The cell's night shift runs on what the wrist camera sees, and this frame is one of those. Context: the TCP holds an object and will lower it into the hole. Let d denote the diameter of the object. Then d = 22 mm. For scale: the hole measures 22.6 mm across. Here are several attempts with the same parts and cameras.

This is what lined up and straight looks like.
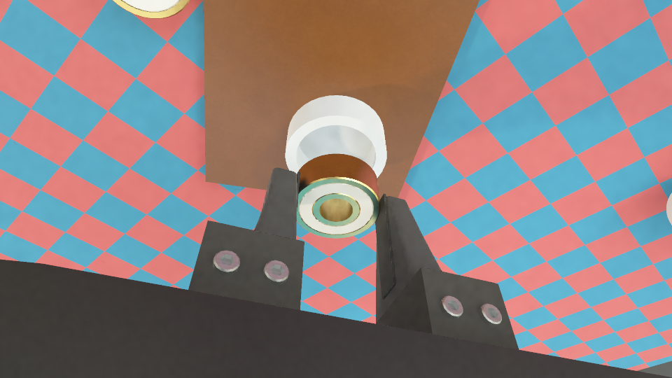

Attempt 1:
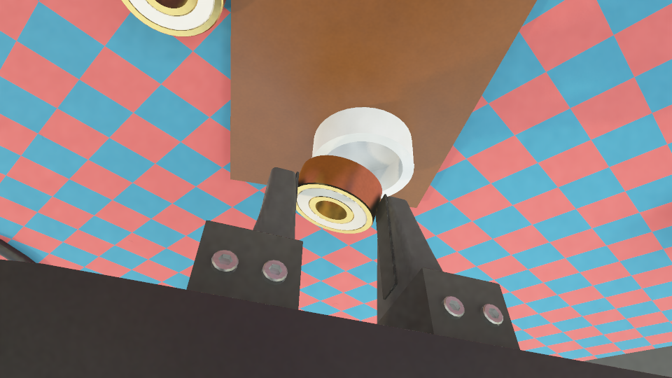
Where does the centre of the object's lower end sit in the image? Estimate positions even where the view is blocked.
(341, 182)

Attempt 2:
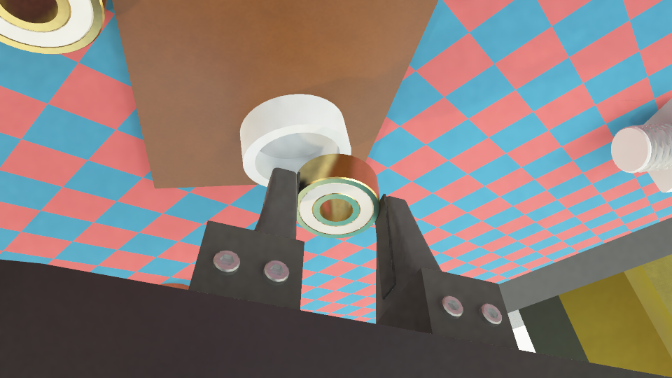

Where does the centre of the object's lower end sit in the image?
(336, 186)

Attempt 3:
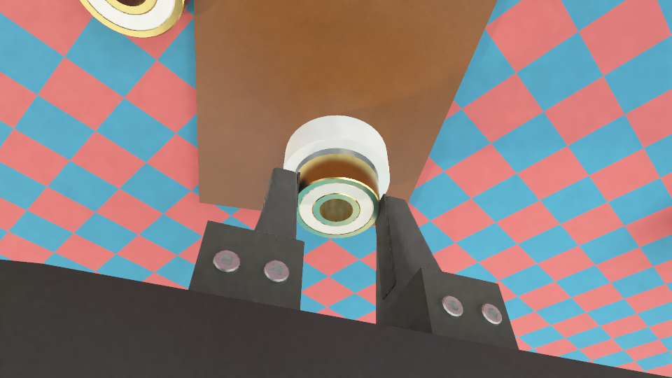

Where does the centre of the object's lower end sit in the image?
(336, 186)

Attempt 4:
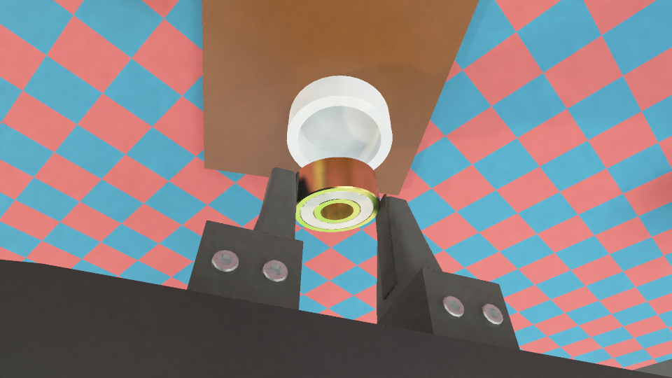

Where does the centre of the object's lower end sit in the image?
(334, 182)

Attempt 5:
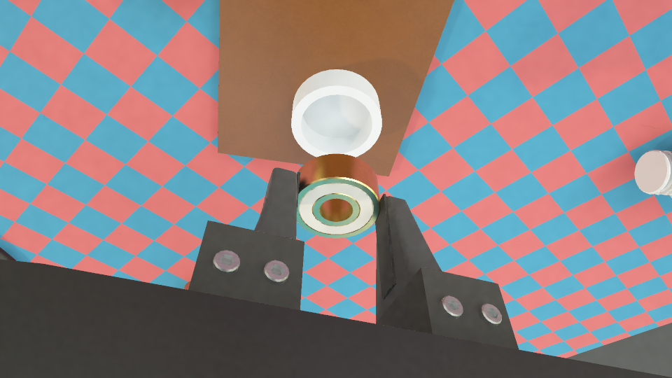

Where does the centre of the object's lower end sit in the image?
(336, 186)

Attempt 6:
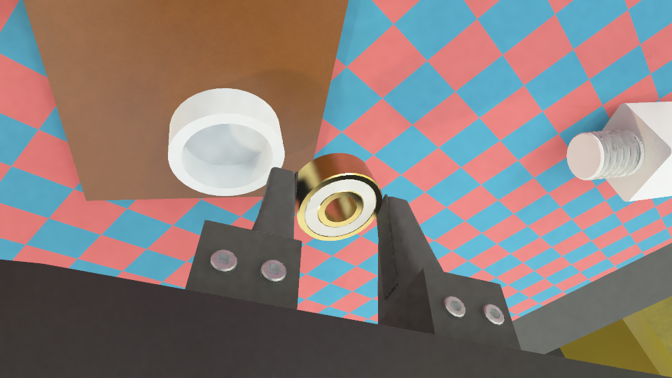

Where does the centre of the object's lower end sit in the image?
(331, 187)
